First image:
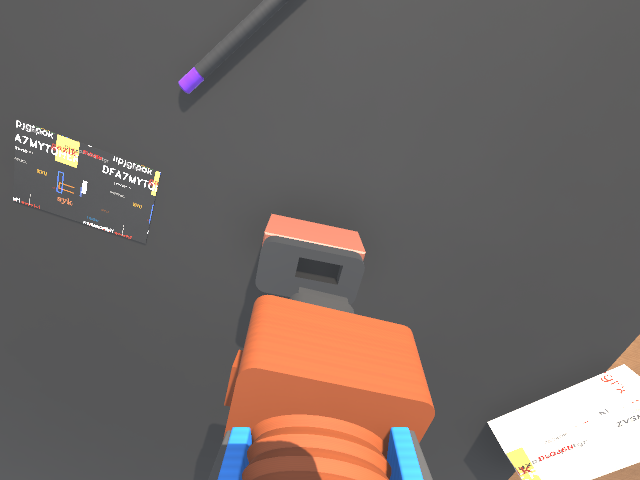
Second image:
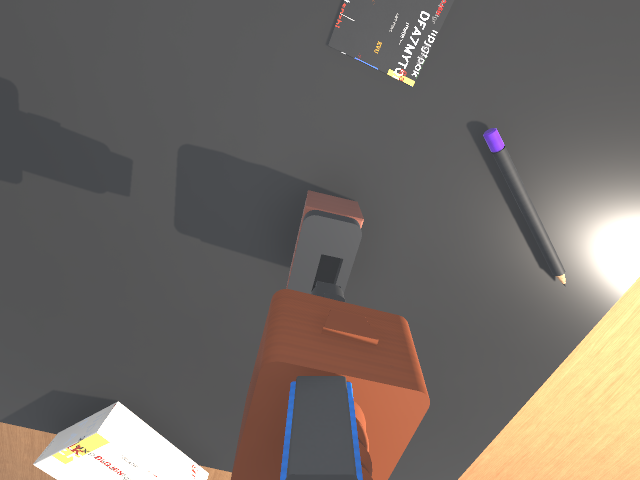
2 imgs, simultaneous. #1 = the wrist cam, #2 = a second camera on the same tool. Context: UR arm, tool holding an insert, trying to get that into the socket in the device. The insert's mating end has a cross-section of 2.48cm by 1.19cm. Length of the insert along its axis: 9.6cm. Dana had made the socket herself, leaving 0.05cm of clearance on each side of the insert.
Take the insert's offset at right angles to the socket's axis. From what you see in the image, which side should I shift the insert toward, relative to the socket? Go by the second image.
The right

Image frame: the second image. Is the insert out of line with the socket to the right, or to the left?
left

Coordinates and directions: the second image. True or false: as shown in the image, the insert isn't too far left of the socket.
False

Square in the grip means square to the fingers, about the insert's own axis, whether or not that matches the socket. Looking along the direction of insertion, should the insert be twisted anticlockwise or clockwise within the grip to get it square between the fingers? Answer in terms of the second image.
anticlockwise

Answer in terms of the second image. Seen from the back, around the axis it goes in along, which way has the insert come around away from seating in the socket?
Clockwise

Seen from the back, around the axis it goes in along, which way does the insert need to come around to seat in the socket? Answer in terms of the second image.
Counterclockwise

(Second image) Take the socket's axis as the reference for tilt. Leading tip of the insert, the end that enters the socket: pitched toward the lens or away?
Away

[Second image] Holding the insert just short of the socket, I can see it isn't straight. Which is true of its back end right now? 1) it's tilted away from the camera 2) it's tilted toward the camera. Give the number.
2
